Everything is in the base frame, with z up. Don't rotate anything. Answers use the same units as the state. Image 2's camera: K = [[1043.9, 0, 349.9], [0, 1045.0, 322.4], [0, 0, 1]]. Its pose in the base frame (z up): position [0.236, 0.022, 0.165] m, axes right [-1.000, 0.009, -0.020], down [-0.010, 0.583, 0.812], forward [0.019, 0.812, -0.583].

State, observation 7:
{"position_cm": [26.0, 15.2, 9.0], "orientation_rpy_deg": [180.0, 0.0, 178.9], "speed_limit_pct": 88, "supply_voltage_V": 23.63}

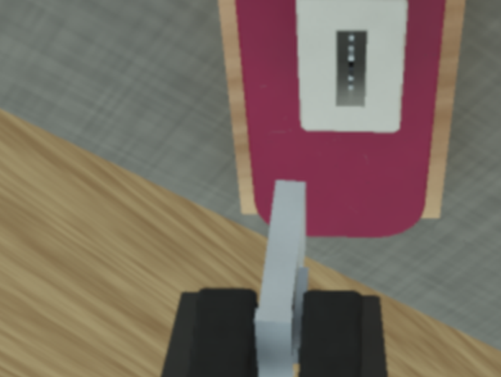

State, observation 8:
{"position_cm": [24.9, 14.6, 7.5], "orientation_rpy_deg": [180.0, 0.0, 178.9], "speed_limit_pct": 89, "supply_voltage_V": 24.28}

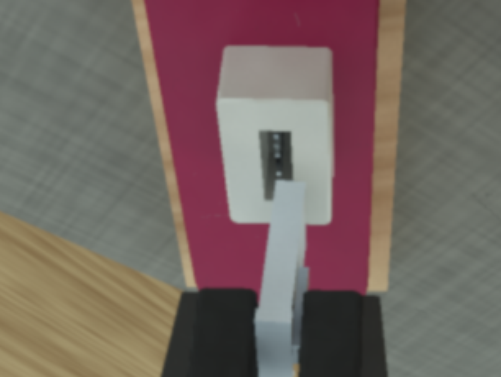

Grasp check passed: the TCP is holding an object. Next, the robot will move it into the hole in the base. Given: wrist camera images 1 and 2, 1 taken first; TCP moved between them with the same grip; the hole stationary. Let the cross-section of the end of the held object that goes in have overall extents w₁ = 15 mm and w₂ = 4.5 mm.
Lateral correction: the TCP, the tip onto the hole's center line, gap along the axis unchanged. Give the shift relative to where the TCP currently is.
[0.2, -0.8, 0.0]
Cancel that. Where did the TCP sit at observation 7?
[26.0, 15.2, 9.0]
